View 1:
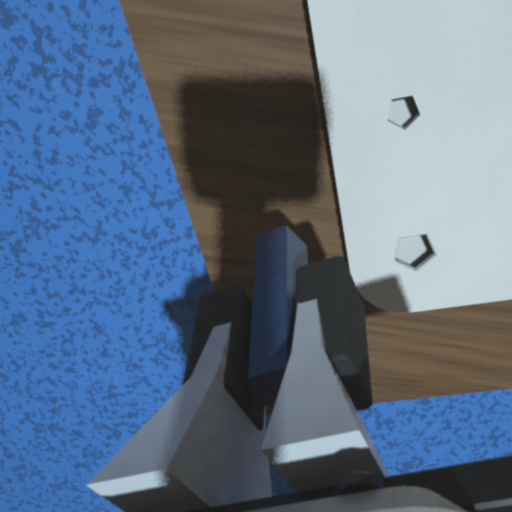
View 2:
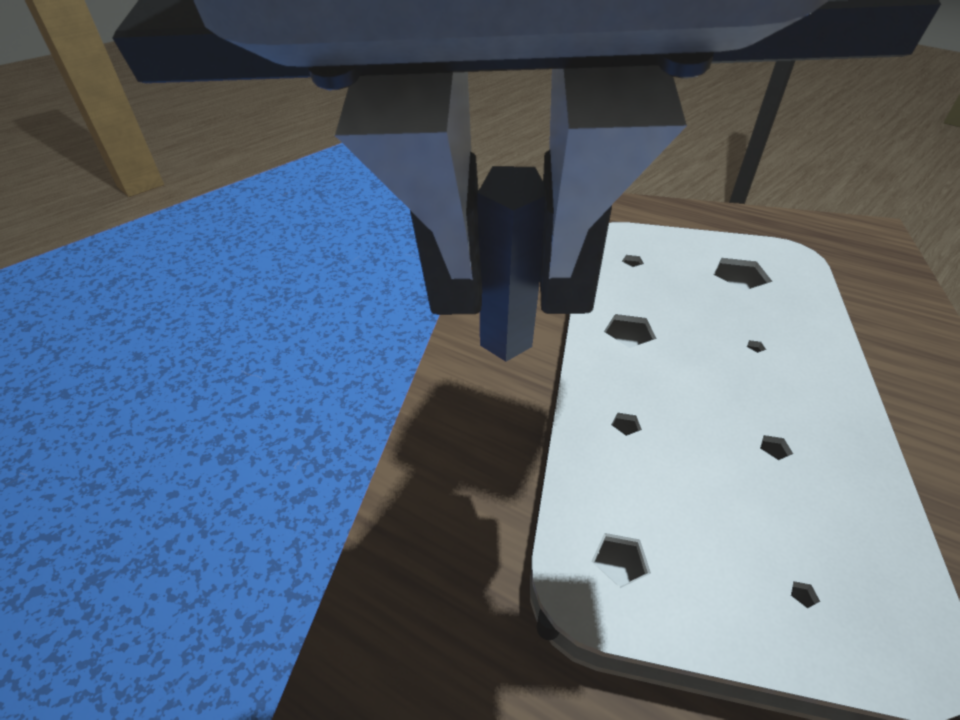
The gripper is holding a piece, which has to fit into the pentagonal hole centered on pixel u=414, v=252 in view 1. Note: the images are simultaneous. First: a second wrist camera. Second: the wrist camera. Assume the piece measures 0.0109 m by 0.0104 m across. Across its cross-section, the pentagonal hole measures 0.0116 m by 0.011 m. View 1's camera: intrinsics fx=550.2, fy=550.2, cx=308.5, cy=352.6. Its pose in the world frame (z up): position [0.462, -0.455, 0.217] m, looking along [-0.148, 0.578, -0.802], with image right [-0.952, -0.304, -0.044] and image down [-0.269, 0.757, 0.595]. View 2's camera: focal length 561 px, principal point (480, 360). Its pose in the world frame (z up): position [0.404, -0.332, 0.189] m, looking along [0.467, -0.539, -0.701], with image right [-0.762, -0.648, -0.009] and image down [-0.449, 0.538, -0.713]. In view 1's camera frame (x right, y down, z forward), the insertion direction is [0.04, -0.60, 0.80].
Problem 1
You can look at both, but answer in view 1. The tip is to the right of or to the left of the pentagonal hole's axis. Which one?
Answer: Left
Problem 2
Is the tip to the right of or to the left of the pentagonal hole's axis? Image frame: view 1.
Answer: Left
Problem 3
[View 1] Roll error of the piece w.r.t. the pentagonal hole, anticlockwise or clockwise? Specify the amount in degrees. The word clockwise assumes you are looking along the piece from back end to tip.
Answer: Anticlockwise, 10 deg
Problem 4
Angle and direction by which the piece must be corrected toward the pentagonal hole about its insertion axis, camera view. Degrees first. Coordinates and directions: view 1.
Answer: 10° clockwise
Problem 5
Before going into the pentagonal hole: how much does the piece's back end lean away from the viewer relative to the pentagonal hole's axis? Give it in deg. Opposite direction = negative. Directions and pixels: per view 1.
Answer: 10
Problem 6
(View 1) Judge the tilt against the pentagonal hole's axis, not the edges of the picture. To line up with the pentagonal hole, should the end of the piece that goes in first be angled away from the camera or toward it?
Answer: away
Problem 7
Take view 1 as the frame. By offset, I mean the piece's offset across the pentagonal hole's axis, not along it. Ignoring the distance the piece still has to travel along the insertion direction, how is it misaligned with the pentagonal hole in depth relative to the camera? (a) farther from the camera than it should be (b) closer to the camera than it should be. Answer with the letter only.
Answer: b
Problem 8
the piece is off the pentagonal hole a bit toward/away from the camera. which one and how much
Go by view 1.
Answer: toward, 22.1 mm
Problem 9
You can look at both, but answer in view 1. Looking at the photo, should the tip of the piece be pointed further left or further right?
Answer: It should be pointed further right.
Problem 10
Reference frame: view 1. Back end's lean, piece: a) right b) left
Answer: a
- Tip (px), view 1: (280, 247)
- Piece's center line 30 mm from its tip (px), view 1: (279, 348)
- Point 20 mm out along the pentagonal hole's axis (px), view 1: (423, 287)
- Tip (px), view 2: (506, 339)
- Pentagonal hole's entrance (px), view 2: (621, 558)
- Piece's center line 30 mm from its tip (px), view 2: (511, 231)
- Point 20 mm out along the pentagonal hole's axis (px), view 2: (638, 510)
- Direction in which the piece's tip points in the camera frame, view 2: [0.01, 0.57, 0.82]
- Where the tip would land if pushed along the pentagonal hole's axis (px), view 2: (502, 445)
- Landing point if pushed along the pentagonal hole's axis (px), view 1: (291, 187)
